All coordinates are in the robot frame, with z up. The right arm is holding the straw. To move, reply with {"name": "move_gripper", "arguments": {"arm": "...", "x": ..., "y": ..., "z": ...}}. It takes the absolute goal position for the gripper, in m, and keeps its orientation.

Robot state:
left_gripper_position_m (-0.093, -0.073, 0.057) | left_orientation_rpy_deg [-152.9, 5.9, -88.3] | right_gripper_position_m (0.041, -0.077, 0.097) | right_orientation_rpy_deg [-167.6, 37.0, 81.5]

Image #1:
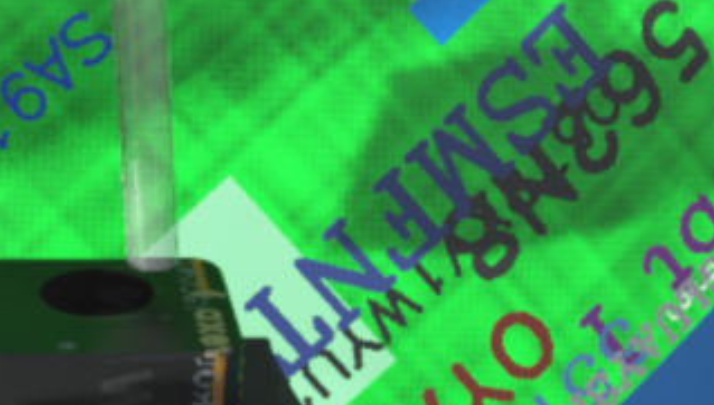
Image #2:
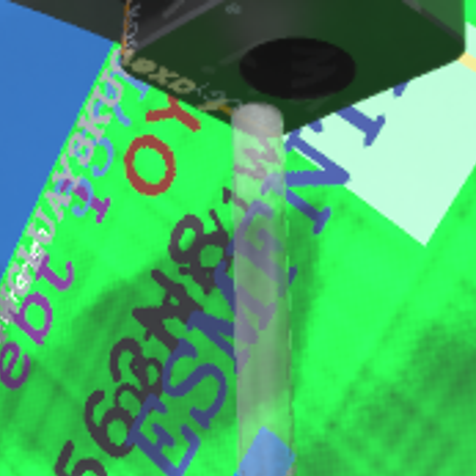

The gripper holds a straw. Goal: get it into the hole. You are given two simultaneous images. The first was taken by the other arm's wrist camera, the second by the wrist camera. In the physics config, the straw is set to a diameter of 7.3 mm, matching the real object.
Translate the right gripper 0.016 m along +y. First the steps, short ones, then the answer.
Now at (0.041, -0.077, 0.097)
Move by (0.000, 0.016, 0.000)
x: 0.041 + 0.000 = 0.041
y: -0.077 + 0.016 = -0.061
z: 0.097 + 0.000 = 0.097
Answer: {"name": "move_gripper", "arguments": {"arm": "right", "x": 0.041, "y": -0.061, "z": 0.097}}
